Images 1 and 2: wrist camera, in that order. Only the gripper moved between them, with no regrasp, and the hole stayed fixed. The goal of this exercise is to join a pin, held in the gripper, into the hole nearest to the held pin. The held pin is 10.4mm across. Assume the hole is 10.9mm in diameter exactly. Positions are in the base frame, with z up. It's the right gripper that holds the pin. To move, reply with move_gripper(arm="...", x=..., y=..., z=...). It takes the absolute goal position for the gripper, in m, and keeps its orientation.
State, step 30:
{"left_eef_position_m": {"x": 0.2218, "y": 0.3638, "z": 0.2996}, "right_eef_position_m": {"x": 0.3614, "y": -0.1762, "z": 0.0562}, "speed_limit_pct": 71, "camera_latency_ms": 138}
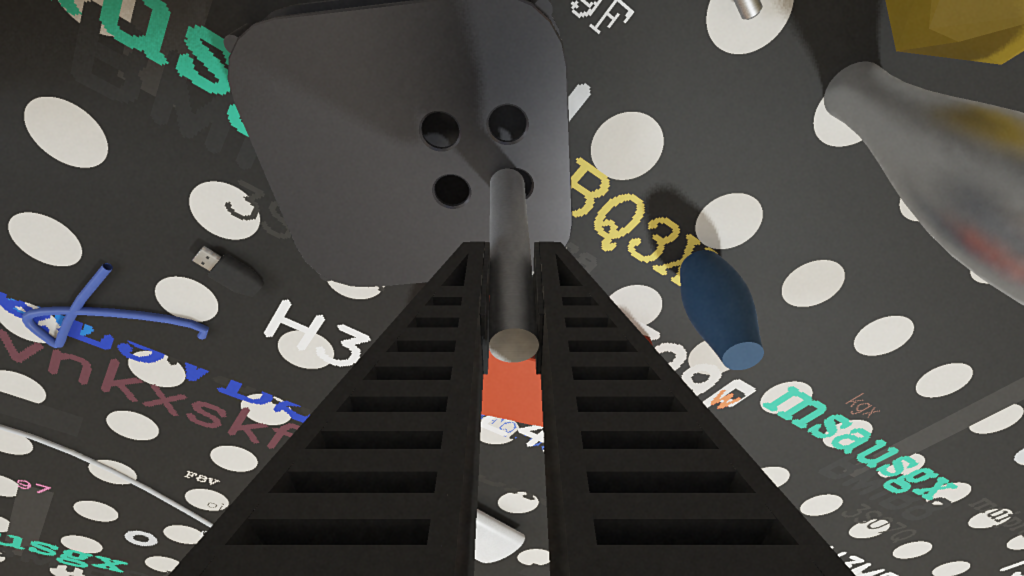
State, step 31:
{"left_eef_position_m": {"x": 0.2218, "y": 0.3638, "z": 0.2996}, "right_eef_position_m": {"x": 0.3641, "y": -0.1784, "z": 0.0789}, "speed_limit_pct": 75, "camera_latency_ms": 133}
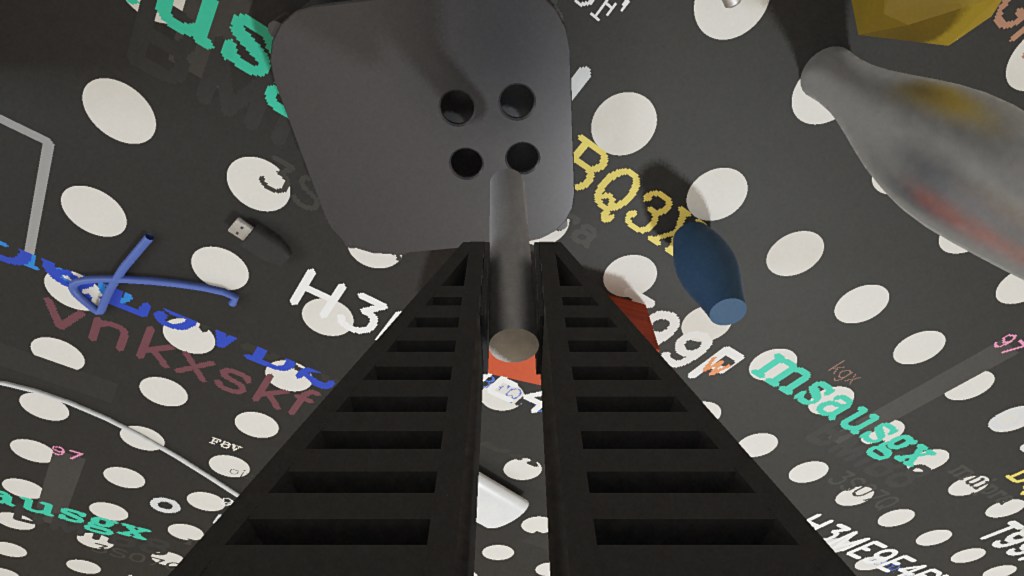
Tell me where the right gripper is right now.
{"x": 0.3641, "y": -0.1784, "z": 0.0789}

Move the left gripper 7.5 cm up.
move_gripper(arm="left", x=0.2218, y=0.3638, z=0.3746)
